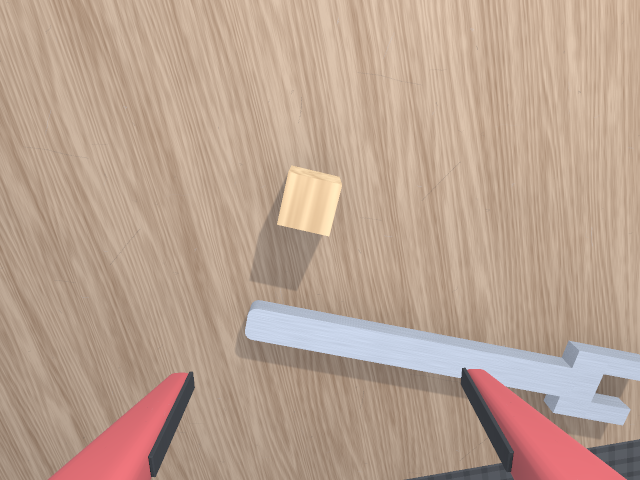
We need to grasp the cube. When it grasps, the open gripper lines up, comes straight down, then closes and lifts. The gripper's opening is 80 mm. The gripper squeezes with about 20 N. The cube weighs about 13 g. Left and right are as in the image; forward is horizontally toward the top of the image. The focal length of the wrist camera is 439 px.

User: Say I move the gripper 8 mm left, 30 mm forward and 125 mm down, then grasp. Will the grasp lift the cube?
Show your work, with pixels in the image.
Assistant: Open fingertips: (235, 198) and (380, 197)
Their height above the table: 7 mm
Way in: clear.
The fingers overlap it by 20 mm from their tips.
Width at the pads: 29 mm
Once gripped, the pads press on it about 15° from head-on.
Weight: about 13 g
Center of mass: (309, 199), 1 mm horizontally from the middle of where it's gripped
The pads can hold that.
Answer: Yes
